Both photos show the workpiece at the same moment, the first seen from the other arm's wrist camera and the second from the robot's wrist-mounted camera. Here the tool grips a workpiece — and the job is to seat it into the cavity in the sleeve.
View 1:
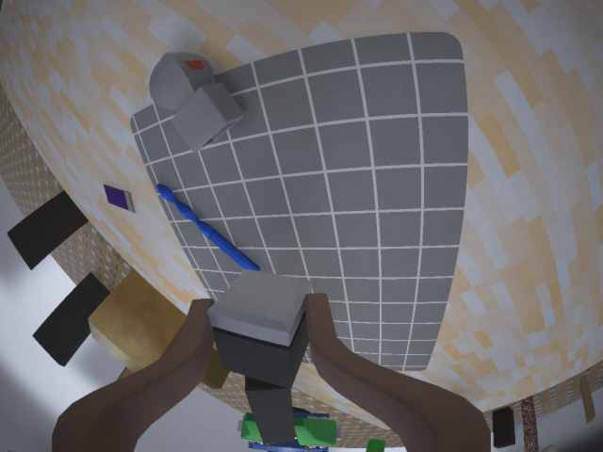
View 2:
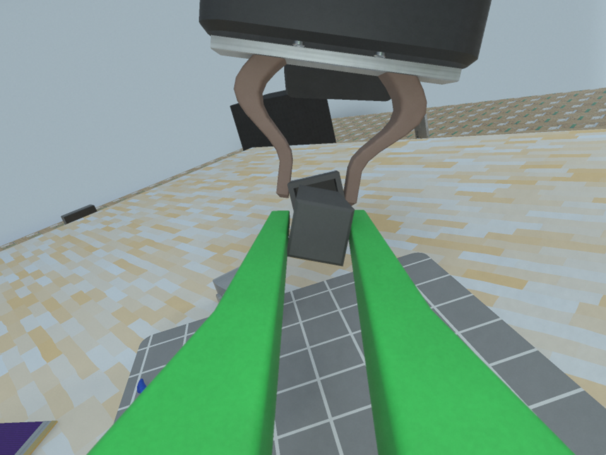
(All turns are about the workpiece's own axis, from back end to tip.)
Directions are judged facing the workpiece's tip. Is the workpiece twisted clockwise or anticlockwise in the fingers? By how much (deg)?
11° anticlockwise

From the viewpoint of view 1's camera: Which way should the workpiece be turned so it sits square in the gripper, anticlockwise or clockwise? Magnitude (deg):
11° clockwise

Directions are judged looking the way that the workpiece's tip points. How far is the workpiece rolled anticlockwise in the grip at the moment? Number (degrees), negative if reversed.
-11

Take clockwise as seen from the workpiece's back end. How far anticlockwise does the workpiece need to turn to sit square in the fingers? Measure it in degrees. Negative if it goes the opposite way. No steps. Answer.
+11
